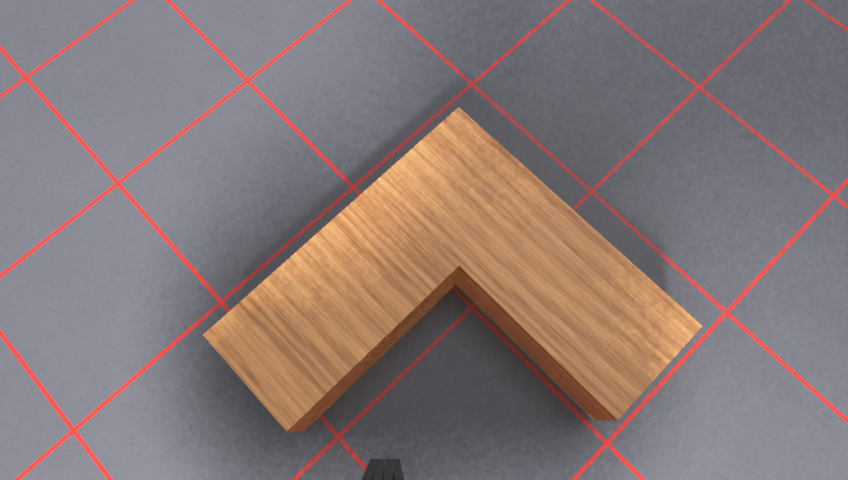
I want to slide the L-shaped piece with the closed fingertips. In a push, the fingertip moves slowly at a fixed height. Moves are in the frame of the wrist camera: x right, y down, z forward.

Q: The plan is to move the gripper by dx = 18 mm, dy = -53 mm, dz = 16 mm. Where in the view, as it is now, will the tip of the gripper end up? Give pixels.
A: [465, 227]

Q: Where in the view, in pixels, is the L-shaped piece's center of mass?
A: [450, 280]

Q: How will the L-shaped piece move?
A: It slides along with almost no turn.
